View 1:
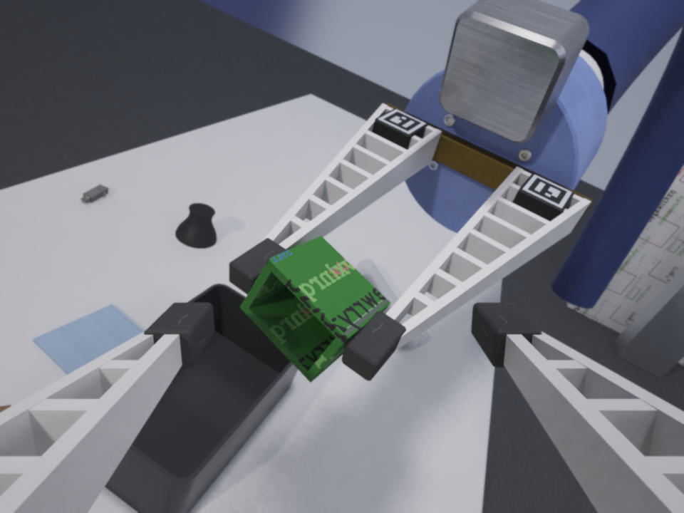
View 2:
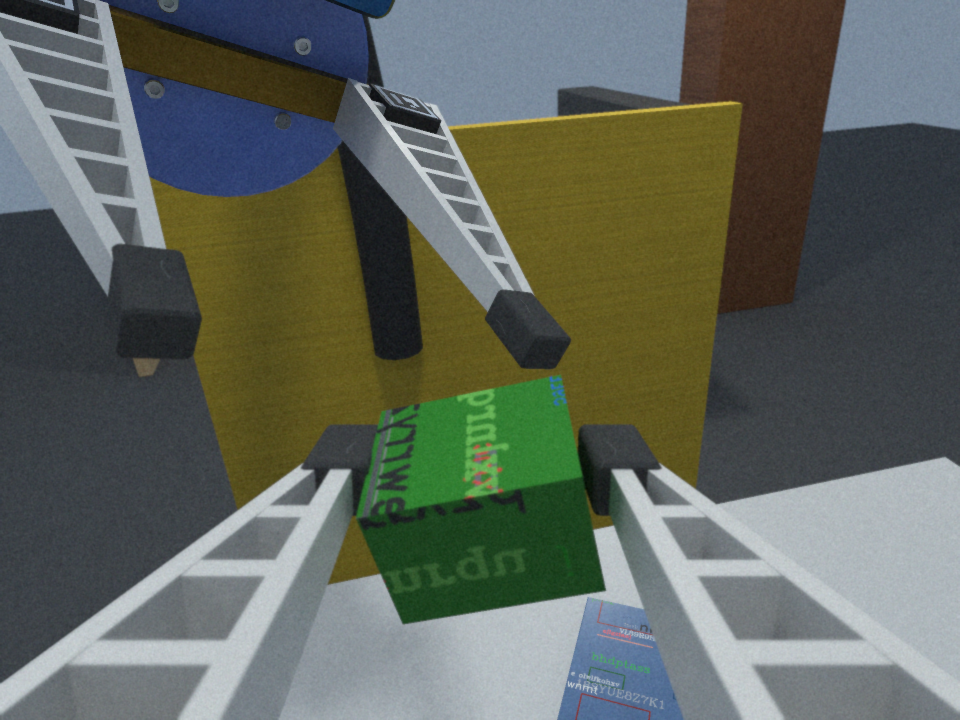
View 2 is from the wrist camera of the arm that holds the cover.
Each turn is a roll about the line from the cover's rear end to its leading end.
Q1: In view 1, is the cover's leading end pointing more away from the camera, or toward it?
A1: Toward
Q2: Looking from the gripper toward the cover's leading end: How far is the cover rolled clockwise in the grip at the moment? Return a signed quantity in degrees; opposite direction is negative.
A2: -14
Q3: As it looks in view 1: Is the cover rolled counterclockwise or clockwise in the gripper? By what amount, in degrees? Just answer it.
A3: 14° clockwise
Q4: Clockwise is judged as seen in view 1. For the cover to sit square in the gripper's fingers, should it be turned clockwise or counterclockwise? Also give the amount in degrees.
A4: 14° counterclockwise
